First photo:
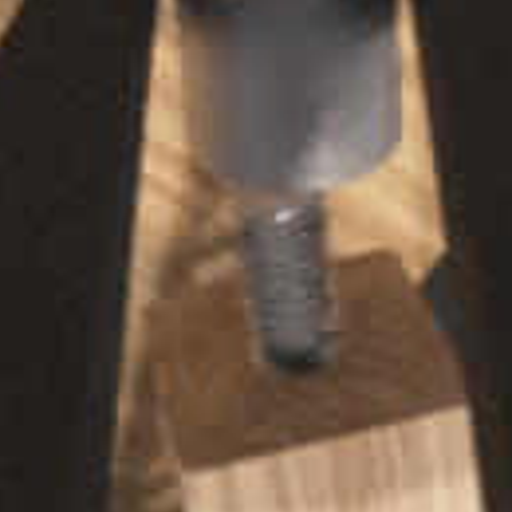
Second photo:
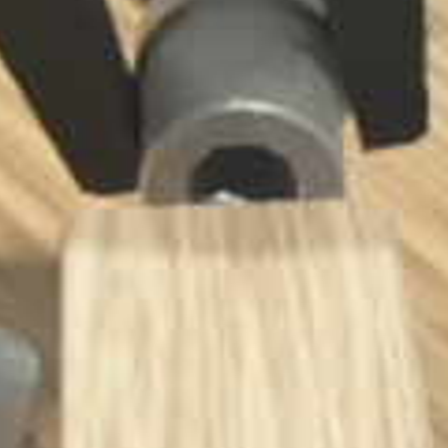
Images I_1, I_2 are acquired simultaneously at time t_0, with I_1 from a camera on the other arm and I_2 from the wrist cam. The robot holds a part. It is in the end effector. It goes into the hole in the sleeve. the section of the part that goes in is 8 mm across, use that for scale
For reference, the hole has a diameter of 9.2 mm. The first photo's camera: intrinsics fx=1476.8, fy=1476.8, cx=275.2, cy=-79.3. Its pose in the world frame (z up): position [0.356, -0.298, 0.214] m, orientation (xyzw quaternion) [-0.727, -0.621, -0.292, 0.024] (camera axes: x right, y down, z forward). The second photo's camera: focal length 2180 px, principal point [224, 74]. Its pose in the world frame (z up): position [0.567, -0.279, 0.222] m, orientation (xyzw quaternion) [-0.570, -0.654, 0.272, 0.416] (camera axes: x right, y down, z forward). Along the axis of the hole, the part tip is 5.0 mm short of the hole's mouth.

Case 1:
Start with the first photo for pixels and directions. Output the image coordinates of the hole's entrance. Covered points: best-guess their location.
[294, 136]

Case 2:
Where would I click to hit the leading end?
[275, 189]

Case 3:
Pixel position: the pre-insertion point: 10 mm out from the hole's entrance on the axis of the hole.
[300, 242]

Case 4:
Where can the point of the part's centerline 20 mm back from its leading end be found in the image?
[303, 393]

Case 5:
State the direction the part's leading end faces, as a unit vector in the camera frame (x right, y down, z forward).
[-0.12, -0.93, -0.34]

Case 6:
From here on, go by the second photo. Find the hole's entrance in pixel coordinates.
[242, 192]

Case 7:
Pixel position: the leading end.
[221, 234]

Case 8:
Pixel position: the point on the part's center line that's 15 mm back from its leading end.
[230, 339]

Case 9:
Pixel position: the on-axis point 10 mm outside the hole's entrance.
[242, 262]

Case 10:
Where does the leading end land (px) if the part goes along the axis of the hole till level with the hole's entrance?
[222, 200]

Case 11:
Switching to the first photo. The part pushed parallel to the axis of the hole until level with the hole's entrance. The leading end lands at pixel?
[271, 135]

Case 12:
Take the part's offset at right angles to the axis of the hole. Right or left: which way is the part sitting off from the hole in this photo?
left

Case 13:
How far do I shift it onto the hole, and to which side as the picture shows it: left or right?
1.8 mm to the right

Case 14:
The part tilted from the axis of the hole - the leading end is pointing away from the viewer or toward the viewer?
Away

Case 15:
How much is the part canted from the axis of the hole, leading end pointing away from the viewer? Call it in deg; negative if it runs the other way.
+2

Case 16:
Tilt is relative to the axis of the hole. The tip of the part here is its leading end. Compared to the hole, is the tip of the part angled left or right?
Left.

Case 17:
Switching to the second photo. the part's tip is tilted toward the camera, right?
no
